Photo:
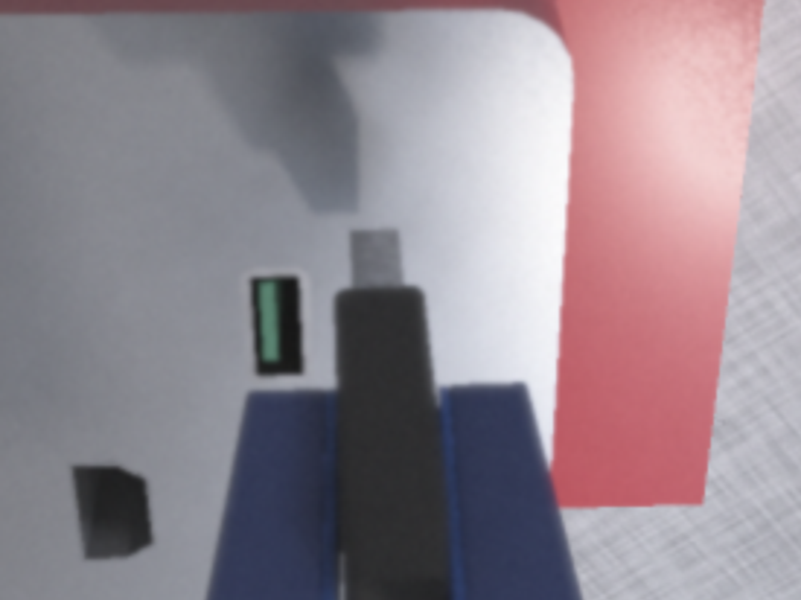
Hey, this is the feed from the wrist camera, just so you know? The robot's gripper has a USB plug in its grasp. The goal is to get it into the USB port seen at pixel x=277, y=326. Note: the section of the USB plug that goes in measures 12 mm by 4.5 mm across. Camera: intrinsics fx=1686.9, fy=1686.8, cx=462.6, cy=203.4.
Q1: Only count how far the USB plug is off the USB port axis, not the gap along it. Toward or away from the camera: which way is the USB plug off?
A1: Toward the camera

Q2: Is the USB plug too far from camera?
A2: No

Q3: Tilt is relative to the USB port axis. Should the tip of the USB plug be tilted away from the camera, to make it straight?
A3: No

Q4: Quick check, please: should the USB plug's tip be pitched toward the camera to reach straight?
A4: Yes

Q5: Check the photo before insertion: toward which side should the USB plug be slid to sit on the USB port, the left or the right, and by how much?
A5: The left, 9.3 mm

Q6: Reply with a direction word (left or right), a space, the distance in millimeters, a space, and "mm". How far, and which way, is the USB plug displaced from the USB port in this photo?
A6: right 9.3 mm

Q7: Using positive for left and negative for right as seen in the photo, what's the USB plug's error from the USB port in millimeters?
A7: -9.3 mm
